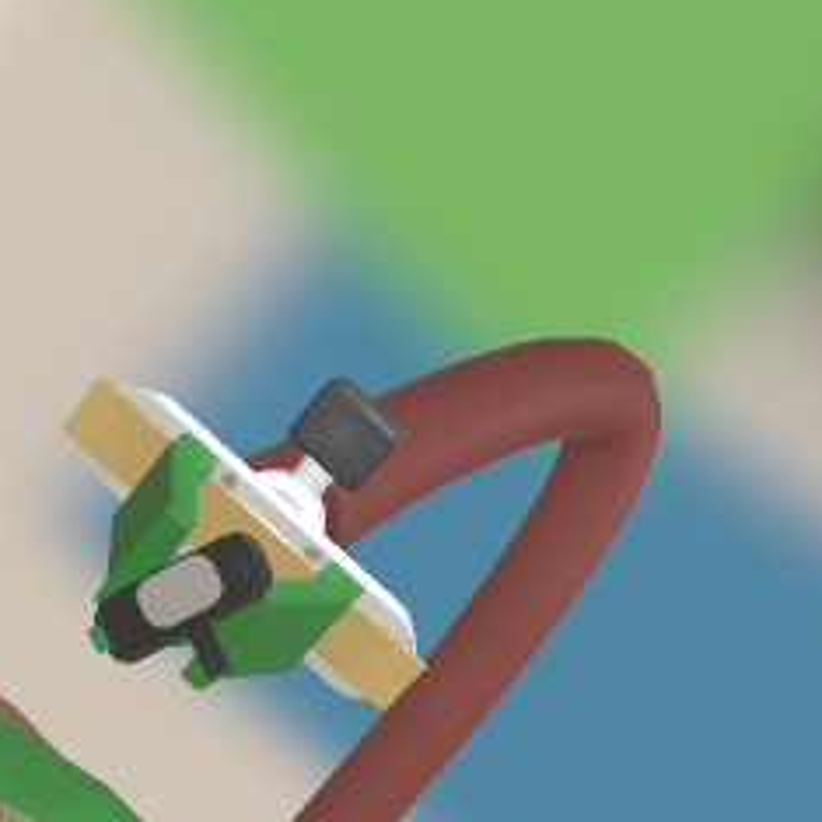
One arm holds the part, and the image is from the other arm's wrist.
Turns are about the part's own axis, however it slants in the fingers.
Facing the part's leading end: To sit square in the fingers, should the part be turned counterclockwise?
yes
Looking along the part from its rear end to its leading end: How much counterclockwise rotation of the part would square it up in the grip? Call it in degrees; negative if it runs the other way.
-22
